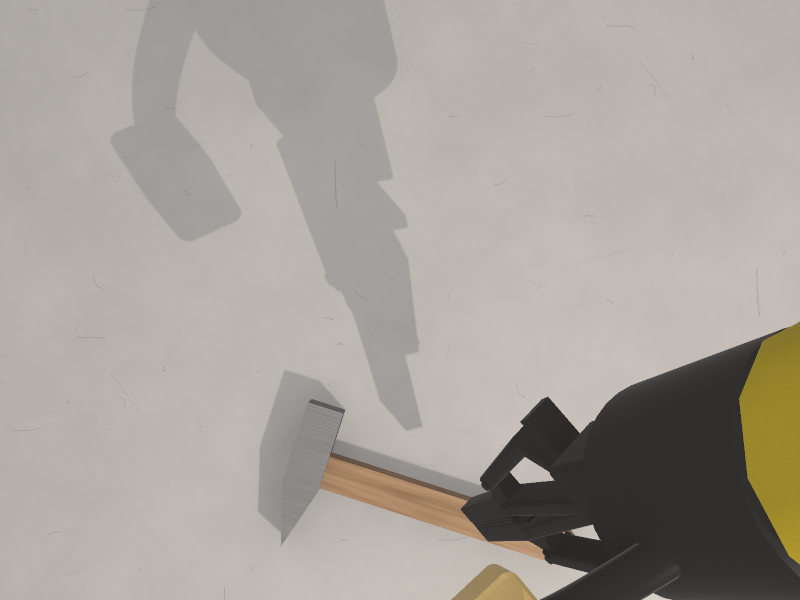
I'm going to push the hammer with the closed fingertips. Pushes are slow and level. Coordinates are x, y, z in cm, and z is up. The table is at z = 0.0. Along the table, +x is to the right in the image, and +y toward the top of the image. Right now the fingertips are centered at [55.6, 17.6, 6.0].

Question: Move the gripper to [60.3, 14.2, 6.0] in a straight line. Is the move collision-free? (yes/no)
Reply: yes
